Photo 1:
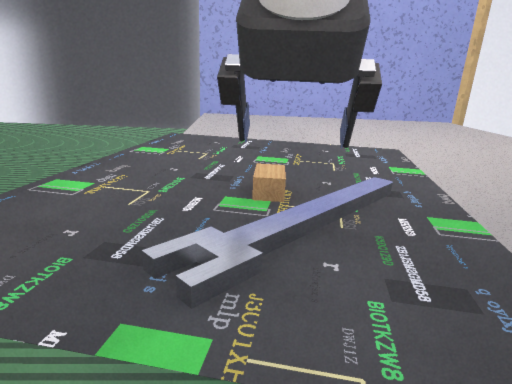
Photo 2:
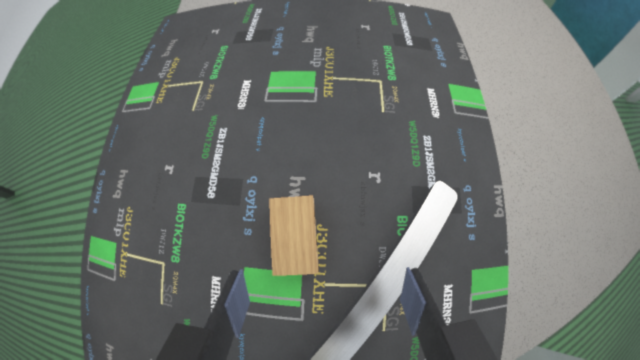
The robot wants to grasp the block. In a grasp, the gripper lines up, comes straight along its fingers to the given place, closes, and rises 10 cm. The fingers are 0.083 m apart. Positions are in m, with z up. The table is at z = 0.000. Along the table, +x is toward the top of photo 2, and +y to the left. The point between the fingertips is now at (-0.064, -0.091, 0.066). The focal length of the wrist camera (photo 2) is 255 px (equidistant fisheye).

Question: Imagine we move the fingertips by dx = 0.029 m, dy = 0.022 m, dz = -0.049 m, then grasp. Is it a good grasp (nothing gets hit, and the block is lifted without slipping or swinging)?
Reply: Yes.

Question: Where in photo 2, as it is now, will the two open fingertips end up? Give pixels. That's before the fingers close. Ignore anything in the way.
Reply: (238, 238) and (351, 239)

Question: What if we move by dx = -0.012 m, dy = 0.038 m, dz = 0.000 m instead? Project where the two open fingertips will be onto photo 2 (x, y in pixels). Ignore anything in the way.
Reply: (185, 298) and (331, 309)

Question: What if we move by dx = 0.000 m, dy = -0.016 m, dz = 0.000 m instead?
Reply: (275, 288) and (429, 281)

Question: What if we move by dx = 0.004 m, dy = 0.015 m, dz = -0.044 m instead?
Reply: (245, 272) and (362, 273)
